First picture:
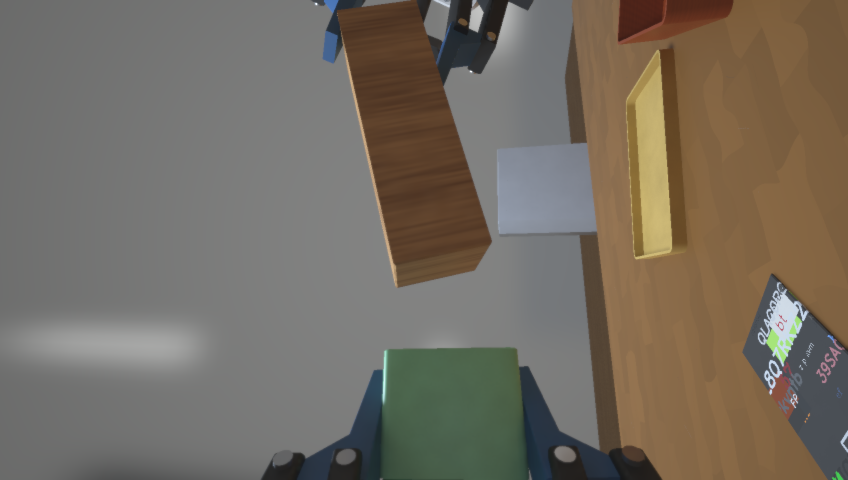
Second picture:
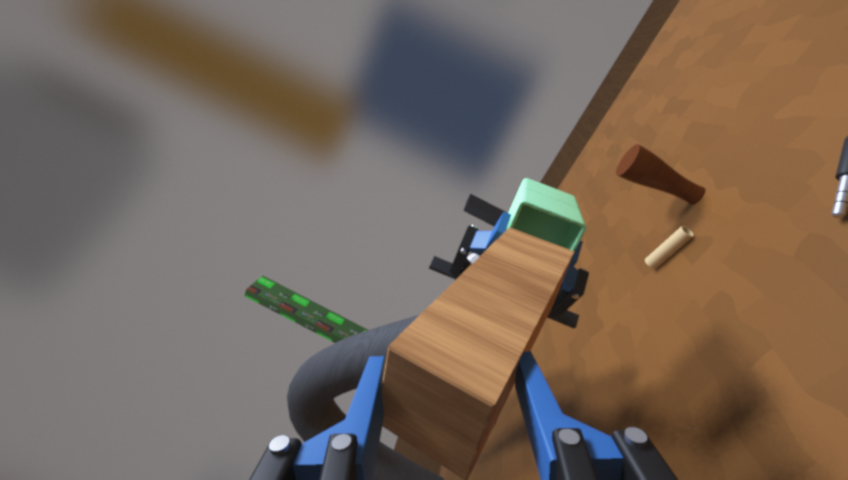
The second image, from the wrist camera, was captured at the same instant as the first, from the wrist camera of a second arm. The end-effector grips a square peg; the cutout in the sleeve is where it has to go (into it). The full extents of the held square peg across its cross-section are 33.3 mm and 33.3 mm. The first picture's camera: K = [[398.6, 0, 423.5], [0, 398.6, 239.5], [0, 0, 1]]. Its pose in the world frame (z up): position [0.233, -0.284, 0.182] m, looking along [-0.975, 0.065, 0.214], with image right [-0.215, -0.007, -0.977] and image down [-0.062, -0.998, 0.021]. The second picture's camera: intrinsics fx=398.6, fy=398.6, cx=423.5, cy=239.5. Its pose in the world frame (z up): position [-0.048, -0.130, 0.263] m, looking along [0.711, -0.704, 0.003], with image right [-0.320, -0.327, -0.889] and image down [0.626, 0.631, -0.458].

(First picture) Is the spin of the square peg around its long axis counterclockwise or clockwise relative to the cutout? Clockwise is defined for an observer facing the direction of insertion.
Counterclockwise

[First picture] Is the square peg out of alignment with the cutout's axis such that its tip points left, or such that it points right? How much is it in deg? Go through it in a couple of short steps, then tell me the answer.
Tip at (439, 268)
50 mm back along its center line: (409, 151)
If it were straight, that would be at (437, 155)
The difference has a component of 27.8 px left
At about 2.44 px/mm, that's 27.8 / 2.44 = 11.4 mm
Its tail end leans asin(11.4 / 50) = 13° that way, so its tip points right
Final answer: Right, 13°

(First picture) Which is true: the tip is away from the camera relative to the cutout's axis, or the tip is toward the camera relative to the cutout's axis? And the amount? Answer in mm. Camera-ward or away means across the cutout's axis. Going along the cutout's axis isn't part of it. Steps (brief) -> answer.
The first picture: tip at (439, 268), cutout at (451, 358)
The second picture: tip at (531, 266), cutout at (539, 242)
Let g be the gap along the axis, d the offset away from the first picture's camera, and s the offset to the right in the first picture
s ≈ -3.2 mm
In the first picture it looks 31.3 mm out along the axis: 0.99 g - 0.14 d = 31.3
In the second picture it looks 12.4 mm out along the axis: 0.34 g - 0.86 d + 0.37 s = 12.4
Solving: g = 31.1 mm, d = -3.5 mm
Final answer: Toward, 3.5 mm

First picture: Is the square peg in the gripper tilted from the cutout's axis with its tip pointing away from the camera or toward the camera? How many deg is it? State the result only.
Away, 6°

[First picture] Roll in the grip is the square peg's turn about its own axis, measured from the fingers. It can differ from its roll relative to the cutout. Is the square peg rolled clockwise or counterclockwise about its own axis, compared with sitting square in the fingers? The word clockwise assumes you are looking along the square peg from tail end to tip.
Clockwise

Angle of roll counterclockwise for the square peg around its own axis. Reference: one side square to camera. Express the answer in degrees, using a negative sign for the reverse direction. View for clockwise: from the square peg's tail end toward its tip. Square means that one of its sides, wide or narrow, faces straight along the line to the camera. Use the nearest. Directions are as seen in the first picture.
+9
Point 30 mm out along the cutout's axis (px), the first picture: (448, 274)
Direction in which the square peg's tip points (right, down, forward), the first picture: [0.23, 0.92, -0.32]
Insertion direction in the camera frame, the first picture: [0.00, 0.91, -0.42]
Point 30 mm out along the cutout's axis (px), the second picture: (539, 262)
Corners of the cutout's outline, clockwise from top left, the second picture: (523, 204), (582, 227), (555, 279), (499, 256)
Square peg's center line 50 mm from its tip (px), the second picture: (498, 313)
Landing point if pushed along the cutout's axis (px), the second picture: (531, 245)
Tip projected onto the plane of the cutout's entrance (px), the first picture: (441, 356)
